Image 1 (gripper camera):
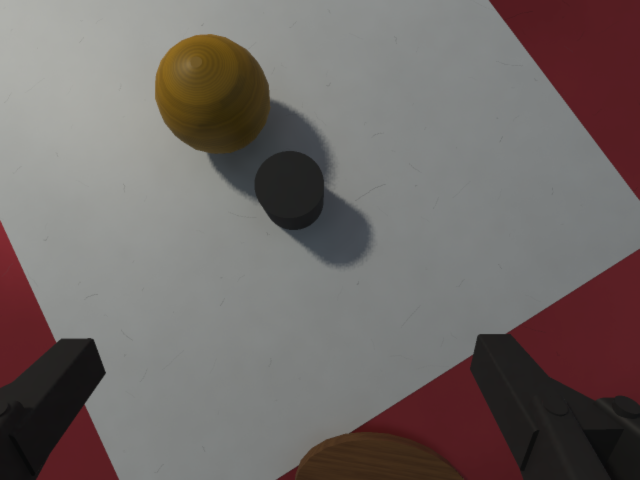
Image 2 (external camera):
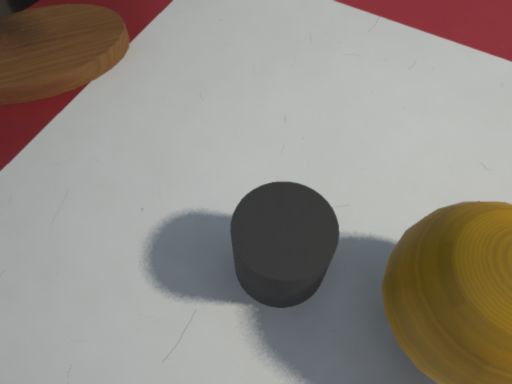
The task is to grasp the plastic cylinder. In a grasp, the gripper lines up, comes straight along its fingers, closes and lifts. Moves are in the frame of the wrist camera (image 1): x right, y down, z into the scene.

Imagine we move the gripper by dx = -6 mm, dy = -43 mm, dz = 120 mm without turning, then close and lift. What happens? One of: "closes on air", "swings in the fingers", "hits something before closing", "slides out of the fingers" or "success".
slides out of the fingers

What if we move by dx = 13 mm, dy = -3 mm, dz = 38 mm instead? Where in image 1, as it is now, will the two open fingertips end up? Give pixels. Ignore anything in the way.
[194, 317] and [465, 314]
